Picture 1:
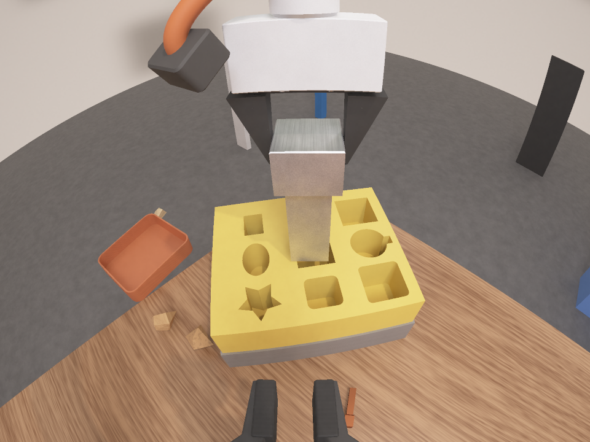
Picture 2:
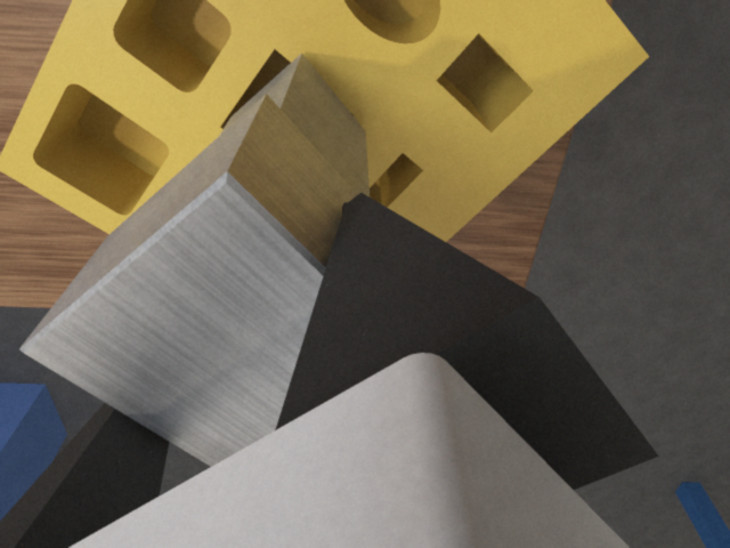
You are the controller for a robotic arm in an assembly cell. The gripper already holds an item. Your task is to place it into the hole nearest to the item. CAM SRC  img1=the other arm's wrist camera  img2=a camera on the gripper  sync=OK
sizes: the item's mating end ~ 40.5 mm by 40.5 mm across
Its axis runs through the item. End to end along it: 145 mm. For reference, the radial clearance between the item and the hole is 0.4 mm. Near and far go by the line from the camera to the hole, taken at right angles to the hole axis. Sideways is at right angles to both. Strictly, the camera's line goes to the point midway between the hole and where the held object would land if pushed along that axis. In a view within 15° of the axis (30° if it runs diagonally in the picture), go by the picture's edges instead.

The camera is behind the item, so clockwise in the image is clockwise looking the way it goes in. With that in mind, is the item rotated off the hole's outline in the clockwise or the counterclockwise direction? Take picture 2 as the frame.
It's rotated off in the clockwise direction.

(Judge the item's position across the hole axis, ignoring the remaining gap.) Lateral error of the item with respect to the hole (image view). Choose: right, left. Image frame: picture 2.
Right

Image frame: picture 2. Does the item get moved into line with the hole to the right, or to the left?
left
